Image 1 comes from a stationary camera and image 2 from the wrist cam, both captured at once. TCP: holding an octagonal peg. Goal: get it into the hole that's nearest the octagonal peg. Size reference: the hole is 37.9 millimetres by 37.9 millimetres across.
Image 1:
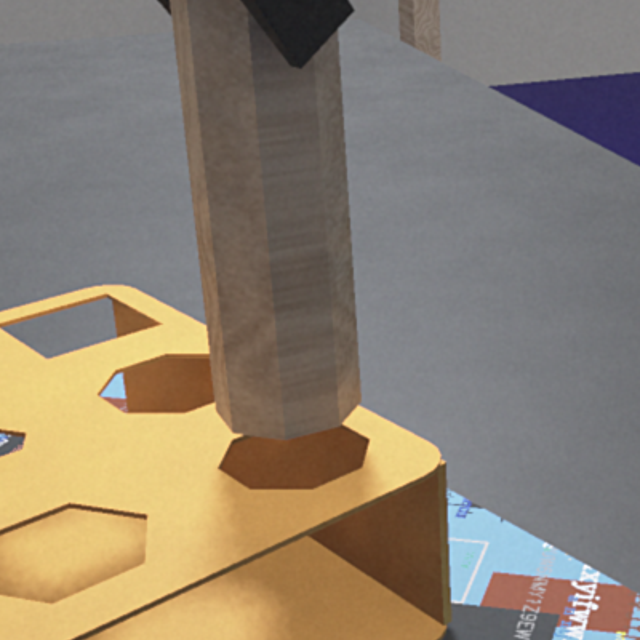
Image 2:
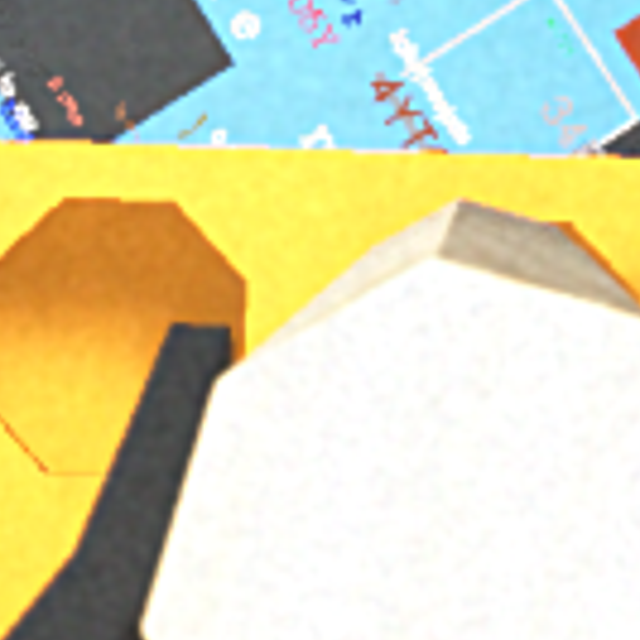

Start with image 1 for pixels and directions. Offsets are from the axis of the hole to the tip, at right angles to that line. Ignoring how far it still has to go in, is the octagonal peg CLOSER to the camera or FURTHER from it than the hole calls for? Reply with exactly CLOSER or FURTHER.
FURTHER
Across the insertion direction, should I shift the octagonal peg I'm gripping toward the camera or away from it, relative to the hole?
I should shift it toward the camera.
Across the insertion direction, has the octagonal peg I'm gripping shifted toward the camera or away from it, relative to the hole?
It has shifted away from the camera.
